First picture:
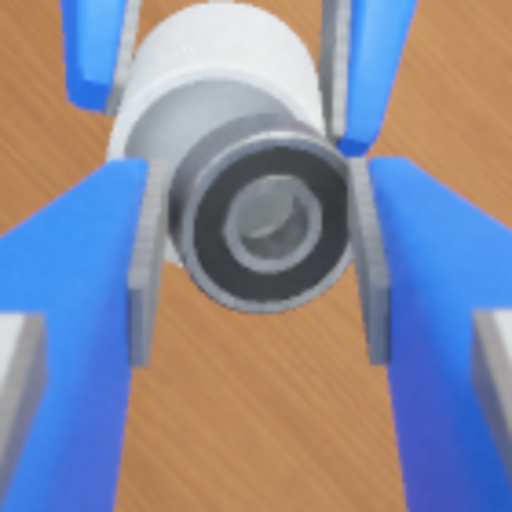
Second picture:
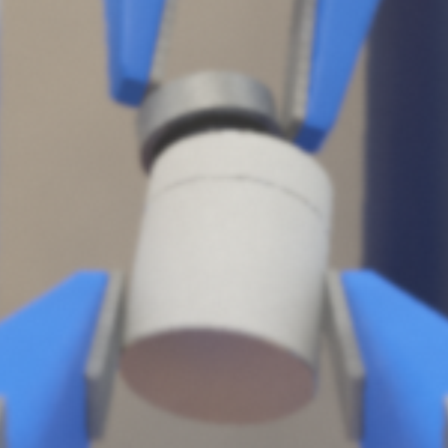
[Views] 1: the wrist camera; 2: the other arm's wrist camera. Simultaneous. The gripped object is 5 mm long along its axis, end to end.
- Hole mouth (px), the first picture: (217, 170)
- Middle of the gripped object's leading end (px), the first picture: (258, 203)
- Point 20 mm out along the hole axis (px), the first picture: (211, 256)
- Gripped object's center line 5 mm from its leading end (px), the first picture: (273, 225)
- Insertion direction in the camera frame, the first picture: [0.00, -0.24, 0.97]
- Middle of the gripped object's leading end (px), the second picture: (212, 151)
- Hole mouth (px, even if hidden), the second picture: (241, 187)
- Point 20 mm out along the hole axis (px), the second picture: (258, 55)
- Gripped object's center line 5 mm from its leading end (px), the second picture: (205, 116)
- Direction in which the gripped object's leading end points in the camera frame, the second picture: [0.14, 0.81, -0.57]
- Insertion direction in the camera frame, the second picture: [-0.12, 0.78, -0.61]
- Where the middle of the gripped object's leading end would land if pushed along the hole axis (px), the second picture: (206, 185)
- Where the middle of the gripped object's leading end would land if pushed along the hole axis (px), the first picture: (258, 184)
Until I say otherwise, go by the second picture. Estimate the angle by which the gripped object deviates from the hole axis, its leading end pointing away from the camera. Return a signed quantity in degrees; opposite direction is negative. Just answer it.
1
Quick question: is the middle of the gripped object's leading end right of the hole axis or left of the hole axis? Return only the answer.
Left
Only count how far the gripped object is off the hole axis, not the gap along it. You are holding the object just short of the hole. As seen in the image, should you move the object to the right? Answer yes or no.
Yes
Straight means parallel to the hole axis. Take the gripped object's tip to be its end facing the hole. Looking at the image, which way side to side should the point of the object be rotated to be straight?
Left
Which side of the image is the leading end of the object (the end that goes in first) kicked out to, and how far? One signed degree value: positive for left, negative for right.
-15°
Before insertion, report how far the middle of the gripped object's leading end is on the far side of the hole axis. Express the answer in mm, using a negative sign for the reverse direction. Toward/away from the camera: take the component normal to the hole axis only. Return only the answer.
1
